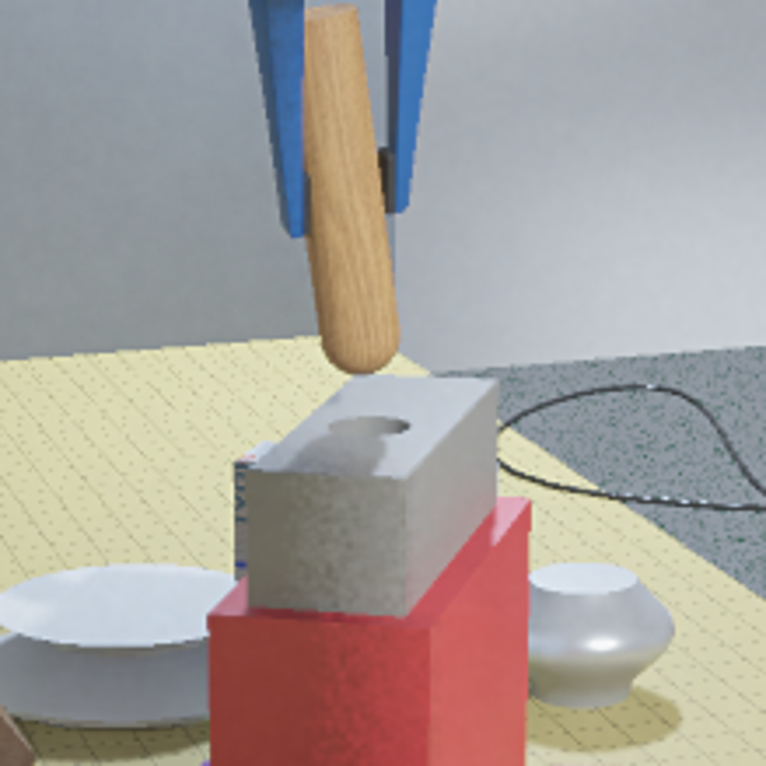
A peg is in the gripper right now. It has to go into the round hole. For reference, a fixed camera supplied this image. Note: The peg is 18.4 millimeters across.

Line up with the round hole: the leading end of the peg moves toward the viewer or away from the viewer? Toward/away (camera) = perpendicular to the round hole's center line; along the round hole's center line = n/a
Toward

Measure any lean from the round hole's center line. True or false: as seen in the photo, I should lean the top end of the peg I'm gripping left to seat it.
False

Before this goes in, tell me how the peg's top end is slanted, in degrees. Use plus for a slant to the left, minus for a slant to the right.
+8°

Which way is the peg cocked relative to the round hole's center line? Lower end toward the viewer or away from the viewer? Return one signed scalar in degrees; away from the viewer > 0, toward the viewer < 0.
2

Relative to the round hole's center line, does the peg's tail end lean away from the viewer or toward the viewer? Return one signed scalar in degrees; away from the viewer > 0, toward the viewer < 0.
-2

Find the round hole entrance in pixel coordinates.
(369, 426)

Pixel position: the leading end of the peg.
(365, 373)

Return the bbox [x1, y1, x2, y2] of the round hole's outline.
[327, 416, 411, 436]

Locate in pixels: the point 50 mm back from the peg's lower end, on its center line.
(335, 155)

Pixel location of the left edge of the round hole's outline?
(327, 427)

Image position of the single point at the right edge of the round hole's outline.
(411, 425)

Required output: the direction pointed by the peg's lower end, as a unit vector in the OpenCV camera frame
[0.17, 0.91, 0.39]

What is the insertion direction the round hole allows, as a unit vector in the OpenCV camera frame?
[0.03, 0.93, 0.37]

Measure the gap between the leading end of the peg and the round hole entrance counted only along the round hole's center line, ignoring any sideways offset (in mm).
10 mm

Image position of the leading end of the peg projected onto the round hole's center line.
(369, 383)

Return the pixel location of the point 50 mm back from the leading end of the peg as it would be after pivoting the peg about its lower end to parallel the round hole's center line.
(365, 151)

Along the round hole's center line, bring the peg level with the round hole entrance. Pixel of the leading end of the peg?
(365, 415)
